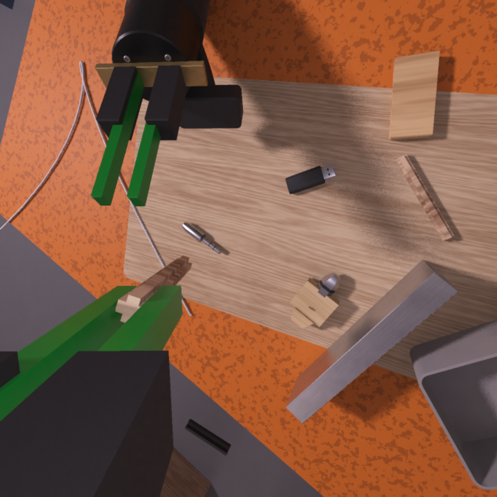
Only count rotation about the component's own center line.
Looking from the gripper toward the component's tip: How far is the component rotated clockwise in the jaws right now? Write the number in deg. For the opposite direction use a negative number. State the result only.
20

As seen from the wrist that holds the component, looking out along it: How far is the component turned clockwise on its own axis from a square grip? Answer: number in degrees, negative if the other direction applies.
20
